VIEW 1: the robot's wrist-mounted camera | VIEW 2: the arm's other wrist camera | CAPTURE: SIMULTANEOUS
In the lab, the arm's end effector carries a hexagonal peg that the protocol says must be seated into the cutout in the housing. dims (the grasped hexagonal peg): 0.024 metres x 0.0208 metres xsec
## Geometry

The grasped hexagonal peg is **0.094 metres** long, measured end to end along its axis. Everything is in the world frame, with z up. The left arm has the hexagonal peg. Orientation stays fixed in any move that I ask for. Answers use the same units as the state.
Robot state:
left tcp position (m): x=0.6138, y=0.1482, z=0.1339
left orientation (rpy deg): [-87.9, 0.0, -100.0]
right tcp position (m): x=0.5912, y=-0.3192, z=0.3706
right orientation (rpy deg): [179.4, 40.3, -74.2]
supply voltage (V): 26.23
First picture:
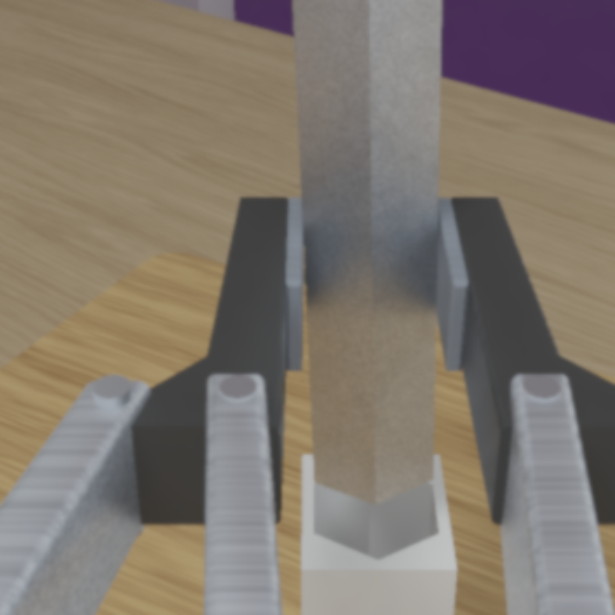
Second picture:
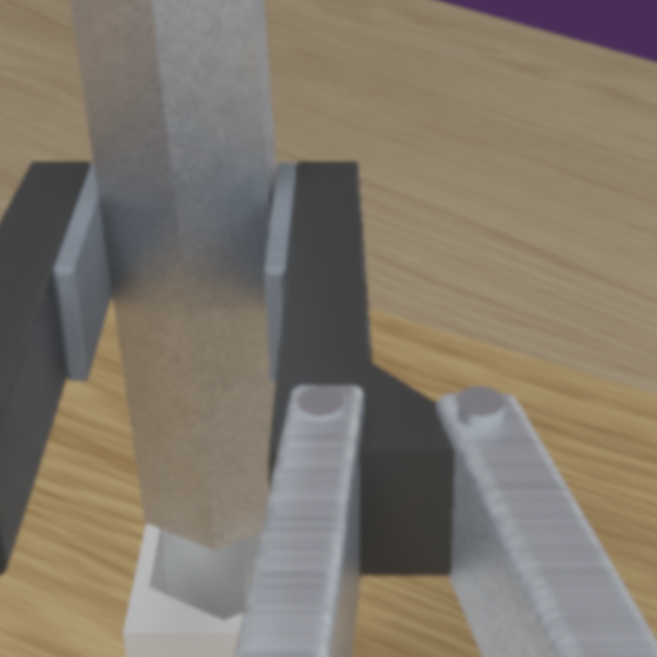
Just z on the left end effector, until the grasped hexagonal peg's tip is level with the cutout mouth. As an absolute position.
x=0.6138, y=0.1482, z=0.1230
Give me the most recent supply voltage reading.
26.23 V
